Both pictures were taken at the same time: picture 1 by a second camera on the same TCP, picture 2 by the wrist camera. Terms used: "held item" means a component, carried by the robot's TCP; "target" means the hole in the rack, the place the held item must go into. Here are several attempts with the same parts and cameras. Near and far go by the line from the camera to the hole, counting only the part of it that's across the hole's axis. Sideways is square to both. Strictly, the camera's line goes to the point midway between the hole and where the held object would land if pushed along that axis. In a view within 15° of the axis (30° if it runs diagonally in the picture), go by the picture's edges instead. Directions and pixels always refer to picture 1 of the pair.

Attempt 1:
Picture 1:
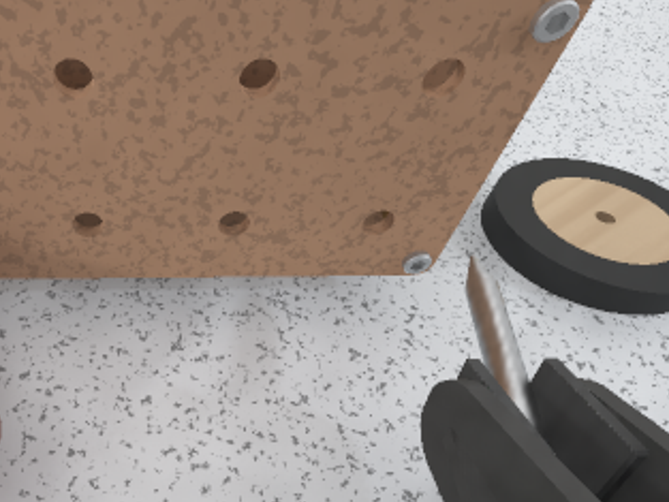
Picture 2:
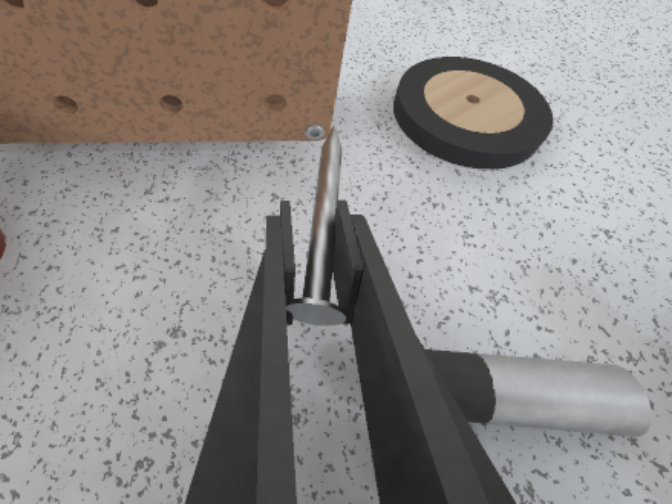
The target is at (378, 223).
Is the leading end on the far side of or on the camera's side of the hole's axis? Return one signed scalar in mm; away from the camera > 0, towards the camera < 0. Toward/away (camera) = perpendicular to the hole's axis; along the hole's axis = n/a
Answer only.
11

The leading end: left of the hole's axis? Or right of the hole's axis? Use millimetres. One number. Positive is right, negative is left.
13
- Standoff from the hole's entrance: 11 mm

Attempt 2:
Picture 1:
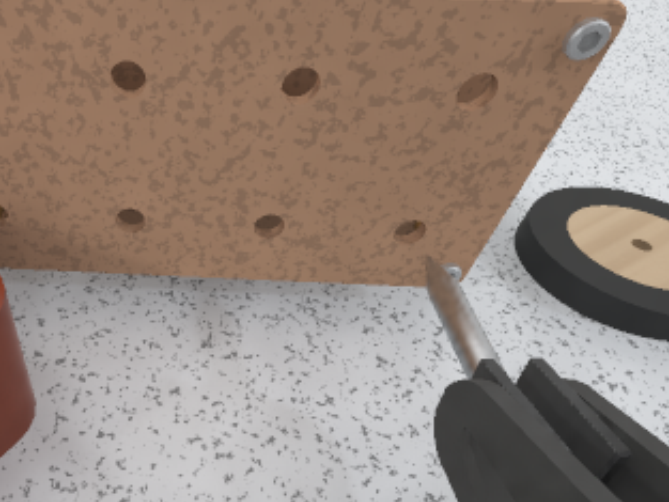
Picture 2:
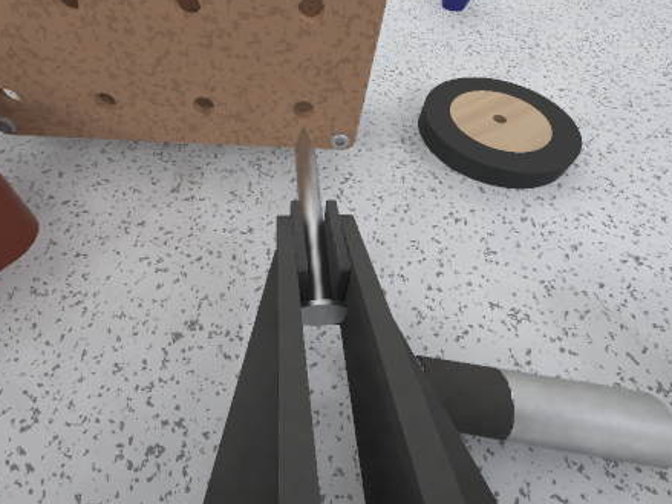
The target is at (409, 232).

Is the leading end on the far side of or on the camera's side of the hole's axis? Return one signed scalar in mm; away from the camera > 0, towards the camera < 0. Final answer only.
-2

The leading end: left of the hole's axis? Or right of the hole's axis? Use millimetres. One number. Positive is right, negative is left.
1
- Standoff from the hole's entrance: 11 mm

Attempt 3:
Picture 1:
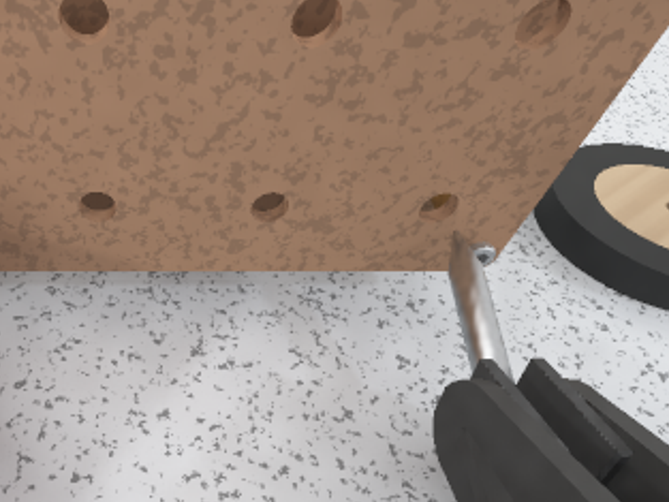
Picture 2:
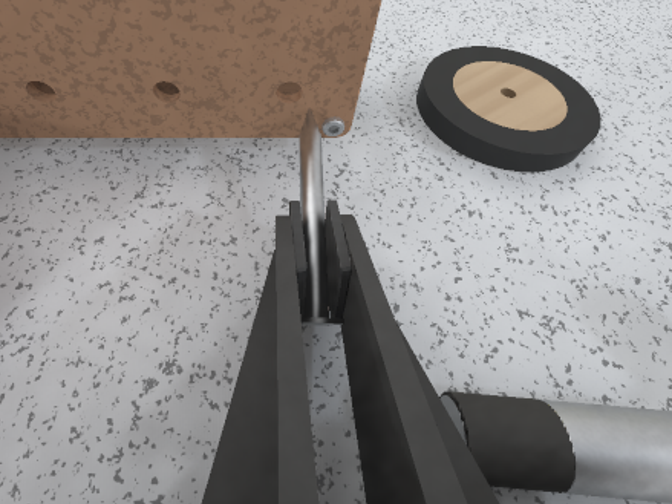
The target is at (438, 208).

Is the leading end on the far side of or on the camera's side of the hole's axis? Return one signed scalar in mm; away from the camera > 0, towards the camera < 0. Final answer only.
8

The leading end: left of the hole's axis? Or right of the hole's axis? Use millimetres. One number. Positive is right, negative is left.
1
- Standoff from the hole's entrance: 0 mm

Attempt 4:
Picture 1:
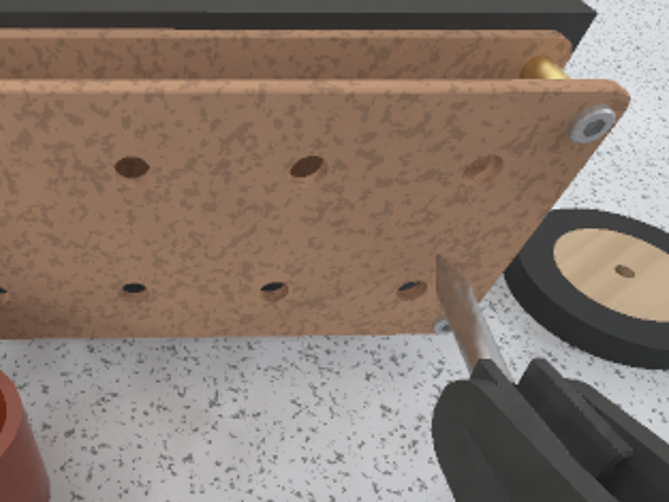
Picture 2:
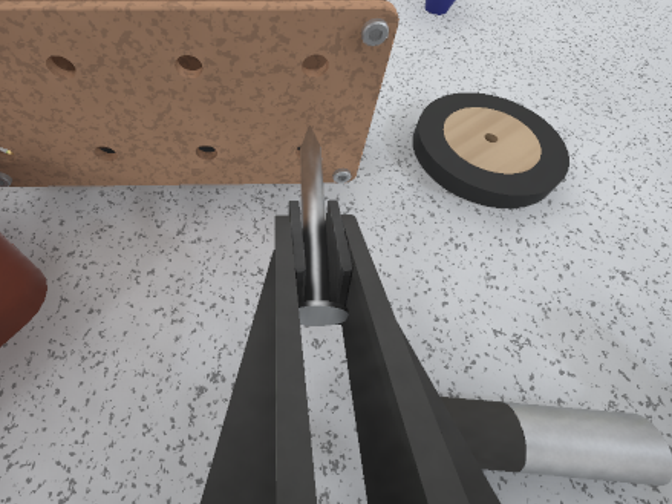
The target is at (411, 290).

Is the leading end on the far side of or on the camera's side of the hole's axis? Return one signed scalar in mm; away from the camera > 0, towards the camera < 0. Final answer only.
-10

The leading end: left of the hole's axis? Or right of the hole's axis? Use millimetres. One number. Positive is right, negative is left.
8
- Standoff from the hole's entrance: 1 mm

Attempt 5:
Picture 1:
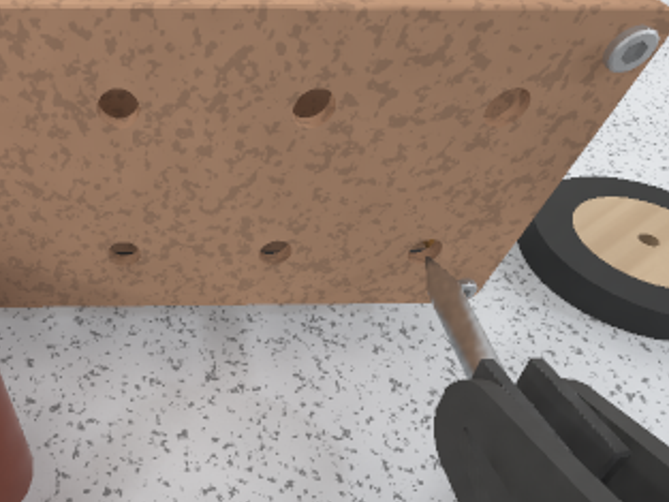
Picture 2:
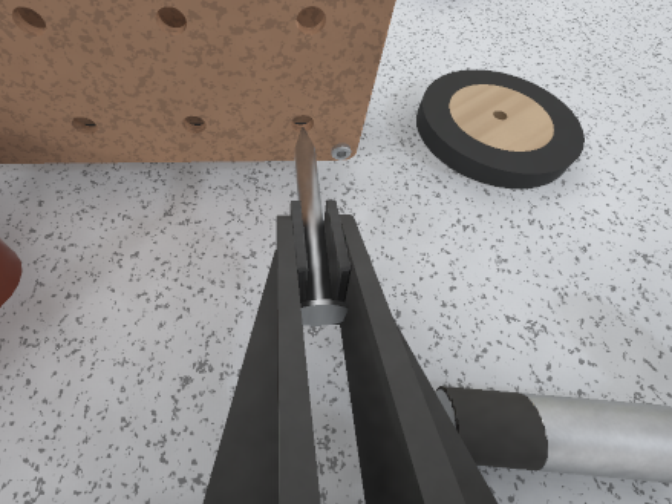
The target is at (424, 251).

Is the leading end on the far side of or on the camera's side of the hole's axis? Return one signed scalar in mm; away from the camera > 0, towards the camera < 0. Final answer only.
0

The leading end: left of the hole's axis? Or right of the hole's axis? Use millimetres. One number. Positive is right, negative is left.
0
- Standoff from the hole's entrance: 2 mm
